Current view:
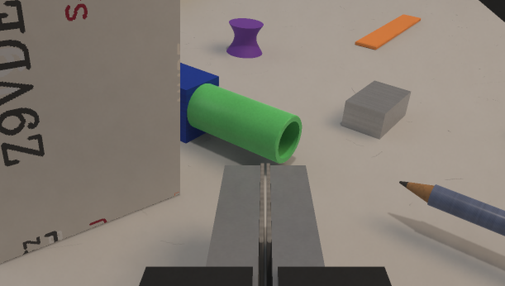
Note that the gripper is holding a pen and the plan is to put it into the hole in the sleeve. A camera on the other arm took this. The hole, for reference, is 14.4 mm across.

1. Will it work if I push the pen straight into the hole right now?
Yes. It's lined up and straight, so slide it straight in.
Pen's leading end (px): [399, 181]
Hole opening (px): [289, 140]
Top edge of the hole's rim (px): [296, 121]
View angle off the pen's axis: 78.2 degrees
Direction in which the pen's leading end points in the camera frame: [-0.82, -0.34, 0.46]
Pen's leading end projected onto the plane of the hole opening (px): [288, 137]
